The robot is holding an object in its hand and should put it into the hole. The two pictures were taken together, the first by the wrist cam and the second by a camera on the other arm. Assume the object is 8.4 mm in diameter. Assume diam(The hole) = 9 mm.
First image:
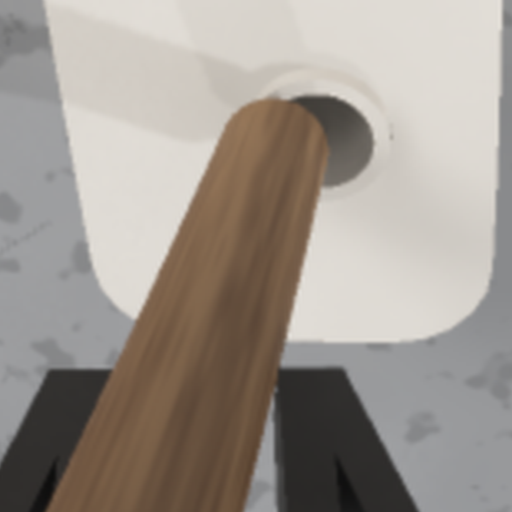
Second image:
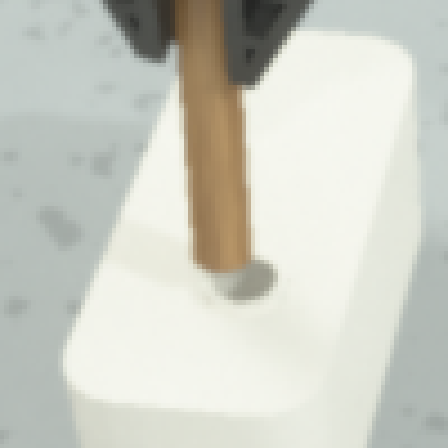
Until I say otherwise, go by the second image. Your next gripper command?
Tilt the object's rear end 3° to the left and 12° toward the viewer, pivoting on its tip. Move the object 2.6 mm to the right and 2.0 mm toward the viewer. Then guide it straight in.
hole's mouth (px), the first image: (317, 142)
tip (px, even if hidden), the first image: (274, 147)
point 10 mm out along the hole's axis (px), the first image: (307, 219)
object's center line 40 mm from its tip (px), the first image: (168, 454)
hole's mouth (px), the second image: (244, 278)
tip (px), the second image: (222, 258)
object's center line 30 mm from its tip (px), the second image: (210, 62)
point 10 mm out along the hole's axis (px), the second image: (238, 225)
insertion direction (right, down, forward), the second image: [-0.03, 0.75, 0.67]
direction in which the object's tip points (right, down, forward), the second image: [-0.03, 0.87, 0.49]
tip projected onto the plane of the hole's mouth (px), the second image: (224, 271)
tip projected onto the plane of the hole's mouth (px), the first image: (277, 130)

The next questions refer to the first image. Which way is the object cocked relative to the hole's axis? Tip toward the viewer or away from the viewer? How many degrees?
away, 12°

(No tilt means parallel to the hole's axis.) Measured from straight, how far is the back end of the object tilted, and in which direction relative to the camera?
12°, toward the camera
